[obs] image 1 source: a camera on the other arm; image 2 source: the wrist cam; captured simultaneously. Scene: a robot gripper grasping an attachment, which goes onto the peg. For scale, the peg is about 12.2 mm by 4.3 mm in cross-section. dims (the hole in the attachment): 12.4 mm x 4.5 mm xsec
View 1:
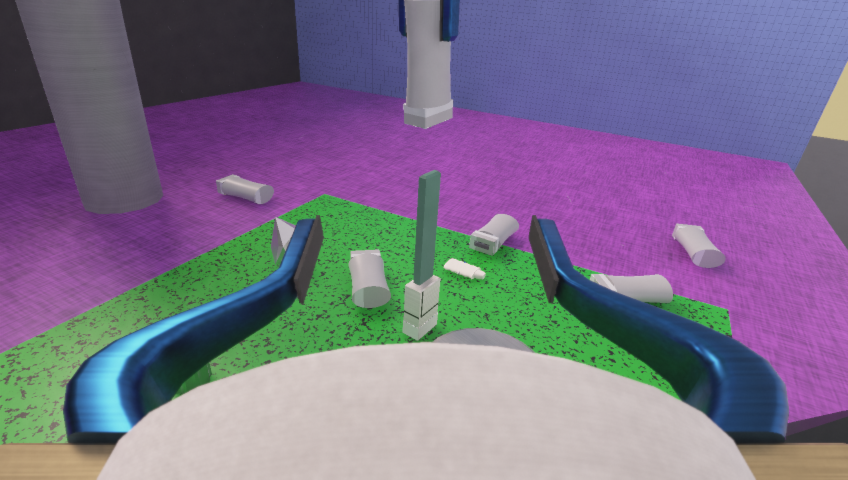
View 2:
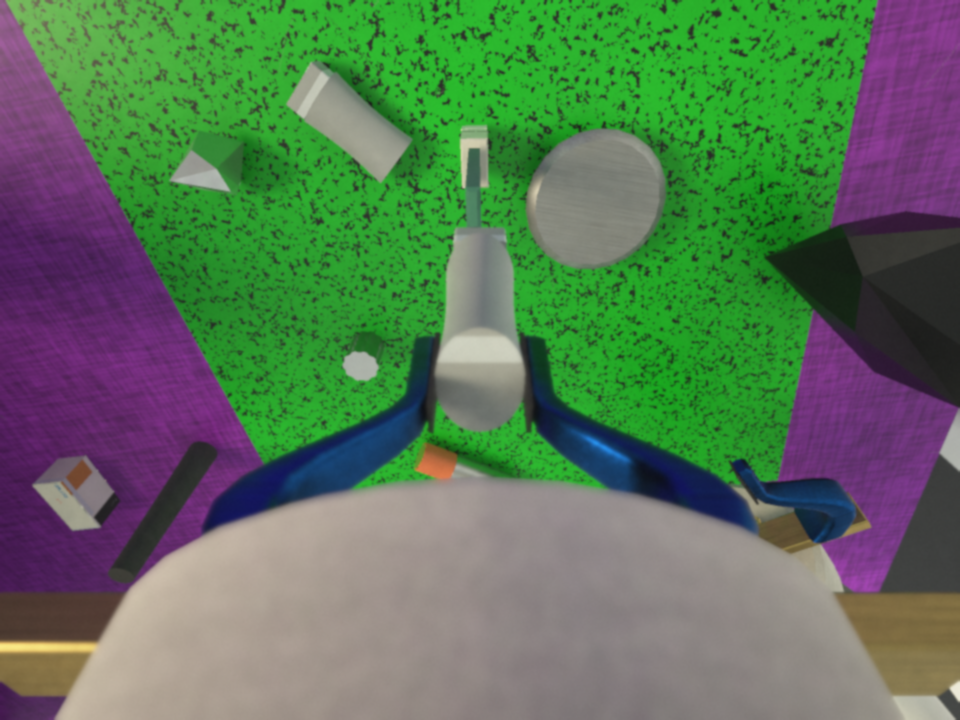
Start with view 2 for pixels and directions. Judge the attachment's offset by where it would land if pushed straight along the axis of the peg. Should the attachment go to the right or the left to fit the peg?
It should go to the left.
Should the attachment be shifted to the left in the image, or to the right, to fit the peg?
It should be shifted to the left.
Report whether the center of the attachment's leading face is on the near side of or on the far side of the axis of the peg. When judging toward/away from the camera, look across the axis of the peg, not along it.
Far side
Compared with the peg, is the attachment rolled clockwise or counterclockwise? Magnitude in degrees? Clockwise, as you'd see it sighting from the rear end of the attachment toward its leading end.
1.3 deg clockwise
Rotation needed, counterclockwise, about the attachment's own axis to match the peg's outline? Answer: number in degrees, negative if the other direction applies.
+1.3
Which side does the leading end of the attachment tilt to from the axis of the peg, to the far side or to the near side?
Near side
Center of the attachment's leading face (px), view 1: (428, 120)
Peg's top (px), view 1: (430, 172)
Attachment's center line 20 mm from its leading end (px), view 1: (429, 72)
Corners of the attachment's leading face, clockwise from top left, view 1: (403, 123), (431, 113), (453, 118), (425, 129)
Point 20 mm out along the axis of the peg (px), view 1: (433, 131)
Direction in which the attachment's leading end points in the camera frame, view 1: [-0.01, 0.85, 0.53]
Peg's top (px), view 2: (473, 209)
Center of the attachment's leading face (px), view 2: (480, 264)
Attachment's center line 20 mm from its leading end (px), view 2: (480, 305)
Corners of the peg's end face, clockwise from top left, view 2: (469, 191), (476, 191), (477, 226), (470, 226)
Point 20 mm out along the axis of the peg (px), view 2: (472, 232)
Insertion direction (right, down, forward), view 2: [0.00, -0.54, 0.84]
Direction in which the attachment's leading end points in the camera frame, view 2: [0.00, -0.60, 0.80]
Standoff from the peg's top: 2.61 cm
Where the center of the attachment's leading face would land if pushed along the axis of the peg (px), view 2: (479, 231)
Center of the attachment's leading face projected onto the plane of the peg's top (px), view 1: (425, 177)
